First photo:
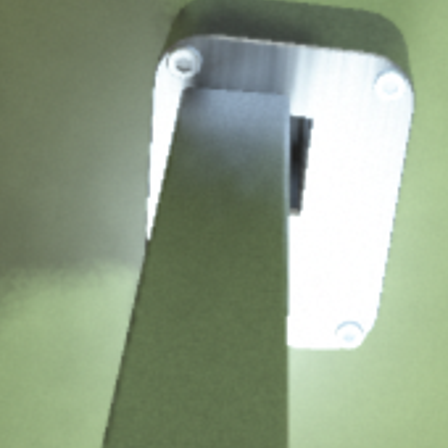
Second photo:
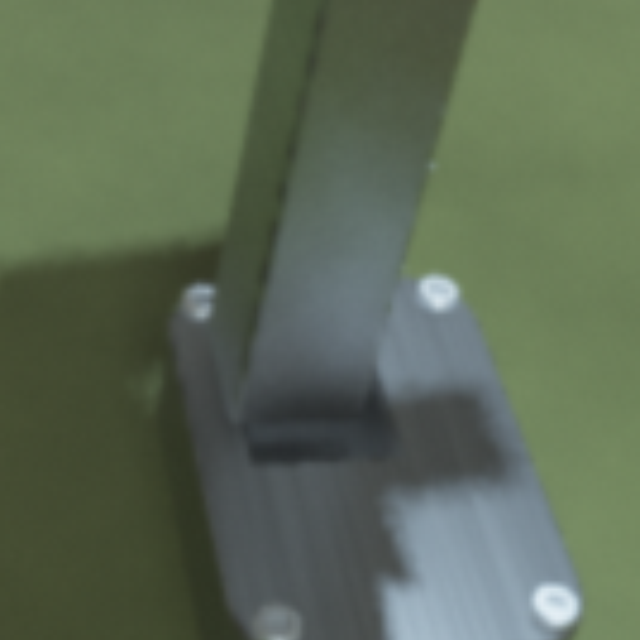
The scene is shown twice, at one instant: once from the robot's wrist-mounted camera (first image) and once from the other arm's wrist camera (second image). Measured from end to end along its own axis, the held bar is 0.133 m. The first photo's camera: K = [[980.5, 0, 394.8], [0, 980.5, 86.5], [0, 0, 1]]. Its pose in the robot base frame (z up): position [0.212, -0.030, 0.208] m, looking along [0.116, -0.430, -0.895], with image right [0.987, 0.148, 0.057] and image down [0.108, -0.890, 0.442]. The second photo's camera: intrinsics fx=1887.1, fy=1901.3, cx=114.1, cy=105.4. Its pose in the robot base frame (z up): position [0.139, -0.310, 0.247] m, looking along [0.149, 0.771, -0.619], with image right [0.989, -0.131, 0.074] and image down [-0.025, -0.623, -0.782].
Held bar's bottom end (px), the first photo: (232, 138)
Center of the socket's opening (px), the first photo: (249, 162)
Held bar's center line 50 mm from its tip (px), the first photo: (213, 312)
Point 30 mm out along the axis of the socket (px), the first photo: (235, 256)
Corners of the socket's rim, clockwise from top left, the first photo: (198, 110), (308, 121), (296, 212), (192, 202)
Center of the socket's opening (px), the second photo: (312, 401)
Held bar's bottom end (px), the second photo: (283, 370)
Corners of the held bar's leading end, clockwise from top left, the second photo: (204, 323), (332, 320), (364, 419), (230, 424)
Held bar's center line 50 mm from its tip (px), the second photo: (345, 104)
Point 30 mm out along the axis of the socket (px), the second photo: (343, 250)
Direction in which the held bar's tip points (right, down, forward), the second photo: [-0.11, 0.78, 0.62]
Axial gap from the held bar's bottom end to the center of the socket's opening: 1.0 mm
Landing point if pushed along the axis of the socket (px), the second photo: (282, 375)
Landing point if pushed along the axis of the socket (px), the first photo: (233, 135)
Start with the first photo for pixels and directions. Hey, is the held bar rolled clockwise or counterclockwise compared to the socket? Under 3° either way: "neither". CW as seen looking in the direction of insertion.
neither
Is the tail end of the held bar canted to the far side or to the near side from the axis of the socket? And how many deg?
0°
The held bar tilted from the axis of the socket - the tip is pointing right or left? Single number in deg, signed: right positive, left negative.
-2
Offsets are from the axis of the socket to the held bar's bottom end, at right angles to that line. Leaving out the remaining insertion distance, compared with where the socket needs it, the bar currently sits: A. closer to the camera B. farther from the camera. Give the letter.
A
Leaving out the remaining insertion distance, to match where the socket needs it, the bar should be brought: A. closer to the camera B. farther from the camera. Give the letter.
B
